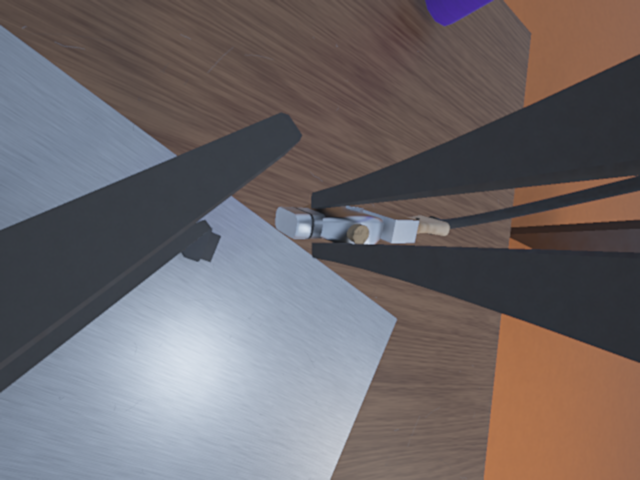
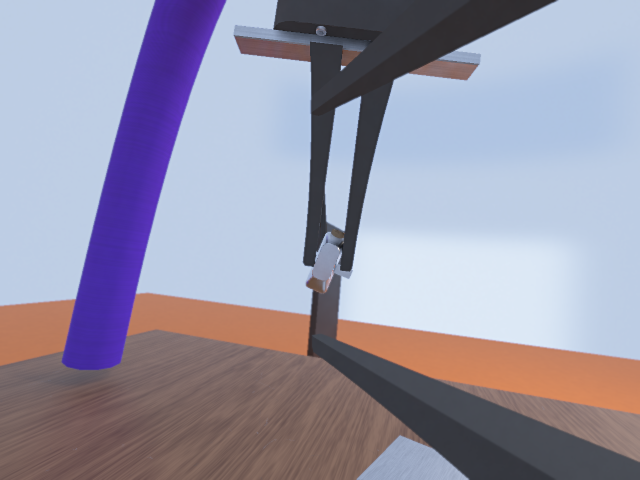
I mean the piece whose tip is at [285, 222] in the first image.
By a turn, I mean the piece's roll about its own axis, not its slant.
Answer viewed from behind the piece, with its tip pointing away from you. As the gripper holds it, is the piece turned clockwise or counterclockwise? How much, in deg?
counterclockwise, 15°
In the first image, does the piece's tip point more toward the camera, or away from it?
toward
